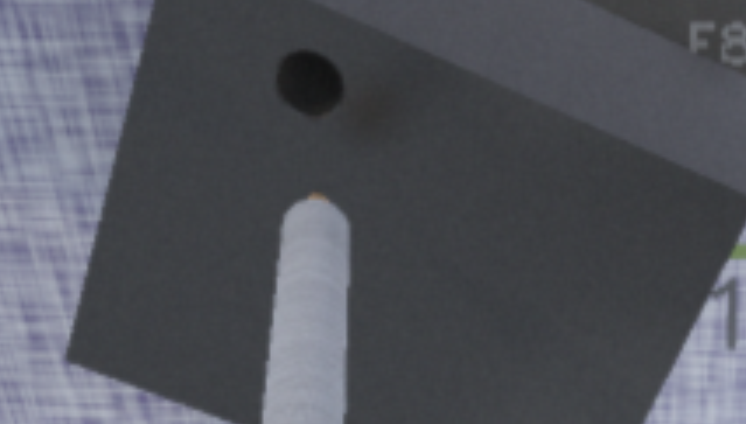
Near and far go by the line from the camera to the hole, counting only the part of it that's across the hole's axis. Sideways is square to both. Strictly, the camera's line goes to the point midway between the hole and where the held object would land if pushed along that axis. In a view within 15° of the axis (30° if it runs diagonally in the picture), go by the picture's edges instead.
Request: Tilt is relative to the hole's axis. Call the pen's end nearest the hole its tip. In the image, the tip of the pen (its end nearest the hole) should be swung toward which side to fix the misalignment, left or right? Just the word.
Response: right

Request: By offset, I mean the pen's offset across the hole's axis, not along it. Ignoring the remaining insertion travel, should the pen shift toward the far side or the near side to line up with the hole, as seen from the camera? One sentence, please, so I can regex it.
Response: It should shift toward the near side.

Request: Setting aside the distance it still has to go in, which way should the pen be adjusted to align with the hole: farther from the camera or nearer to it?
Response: Nearer

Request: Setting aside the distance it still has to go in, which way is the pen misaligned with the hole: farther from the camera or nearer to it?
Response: Farther

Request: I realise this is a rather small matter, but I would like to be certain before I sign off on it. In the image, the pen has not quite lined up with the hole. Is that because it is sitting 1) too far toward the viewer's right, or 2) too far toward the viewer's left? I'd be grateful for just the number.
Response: 1

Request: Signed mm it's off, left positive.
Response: -7 mm

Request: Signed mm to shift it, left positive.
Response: 7 mm

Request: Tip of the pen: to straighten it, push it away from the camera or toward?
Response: Toward

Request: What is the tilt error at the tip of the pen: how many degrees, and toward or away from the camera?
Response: 5.6° away from the camera
